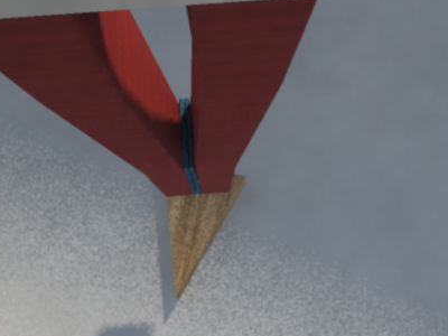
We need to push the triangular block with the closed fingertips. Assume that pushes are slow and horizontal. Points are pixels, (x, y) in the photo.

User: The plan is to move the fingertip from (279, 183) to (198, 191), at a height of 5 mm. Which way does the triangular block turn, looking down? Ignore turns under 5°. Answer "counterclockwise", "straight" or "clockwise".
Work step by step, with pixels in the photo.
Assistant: In the photo, it goes mostly left.
The center of mass is at (196, 213).
The push's line passes above the center of mass.
Pushing left, above the center of mass, turns it counterclockwise.
Answer: counterclockwise
